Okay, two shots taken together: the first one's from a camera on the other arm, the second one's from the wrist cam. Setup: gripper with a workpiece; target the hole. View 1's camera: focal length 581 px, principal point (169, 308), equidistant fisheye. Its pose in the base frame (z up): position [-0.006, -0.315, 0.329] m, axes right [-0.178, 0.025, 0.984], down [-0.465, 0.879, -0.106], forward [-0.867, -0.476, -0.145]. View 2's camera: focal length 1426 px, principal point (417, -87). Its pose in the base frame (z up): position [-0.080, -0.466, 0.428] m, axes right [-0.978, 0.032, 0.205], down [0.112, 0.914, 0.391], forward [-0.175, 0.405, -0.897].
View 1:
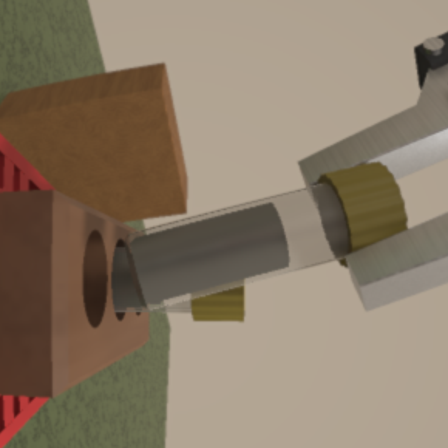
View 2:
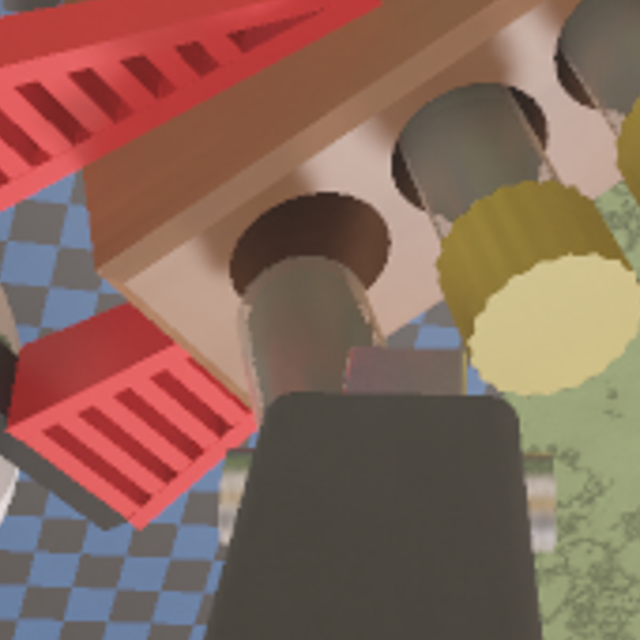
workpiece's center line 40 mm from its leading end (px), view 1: (350, 216)

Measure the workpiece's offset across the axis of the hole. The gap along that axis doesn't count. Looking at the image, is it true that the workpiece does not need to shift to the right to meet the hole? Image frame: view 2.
No

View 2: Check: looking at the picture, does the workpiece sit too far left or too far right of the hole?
Too far left
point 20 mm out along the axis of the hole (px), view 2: (354, 396)
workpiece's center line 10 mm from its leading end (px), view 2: (316, 362)
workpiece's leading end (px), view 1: (133, 273)
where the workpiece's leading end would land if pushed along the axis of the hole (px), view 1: (92, 273)
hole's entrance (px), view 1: (96, 278)
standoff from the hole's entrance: 7 mm
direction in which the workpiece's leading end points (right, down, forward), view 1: [-0.97, 0.26, 0.03]
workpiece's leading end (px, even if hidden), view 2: (301, 313)
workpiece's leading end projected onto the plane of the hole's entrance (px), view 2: (287, 265)
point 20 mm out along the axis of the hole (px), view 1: (206, 279)
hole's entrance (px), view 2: (311, 257)

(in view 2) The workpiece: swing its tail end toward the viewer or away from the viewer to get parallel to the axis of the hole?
away

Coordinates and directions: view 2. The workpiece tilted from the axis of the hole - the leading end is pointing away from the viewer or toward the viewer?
away

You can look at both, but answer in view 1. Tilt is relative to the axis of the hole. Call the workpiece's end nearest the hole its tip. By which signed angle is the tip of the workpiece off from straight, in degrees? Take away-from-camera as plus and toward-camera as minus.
-7°

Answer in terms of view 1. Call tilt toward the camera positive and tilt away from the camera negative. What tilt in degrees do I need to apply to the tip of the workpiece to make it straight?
-7°

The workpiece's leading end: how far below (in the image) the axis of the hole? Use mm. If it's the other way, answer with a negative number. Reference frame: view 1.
-1
